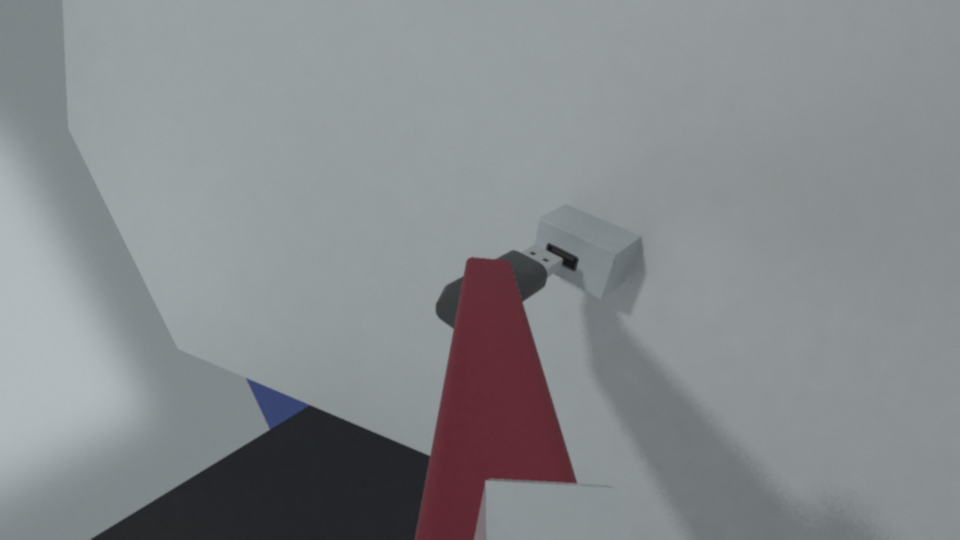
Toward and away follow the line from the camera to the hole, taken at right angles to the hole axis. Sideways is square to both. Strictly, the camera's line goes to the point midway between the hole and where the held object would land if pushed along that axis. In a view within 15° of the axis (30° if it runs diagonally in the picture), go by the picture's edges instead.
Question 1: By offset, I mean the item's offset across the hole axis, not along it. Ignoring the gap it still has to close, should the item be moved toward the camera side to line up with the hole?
No

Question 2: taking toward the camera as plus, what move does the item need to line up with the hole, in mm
-4 mm

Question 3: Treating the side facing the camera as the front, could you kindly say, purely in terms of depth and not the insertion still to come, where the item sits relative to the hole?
In front of it

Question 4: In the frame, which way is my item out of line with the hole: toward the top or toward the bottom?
top

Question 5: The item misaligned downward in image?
No

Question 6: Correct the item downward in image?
Yes
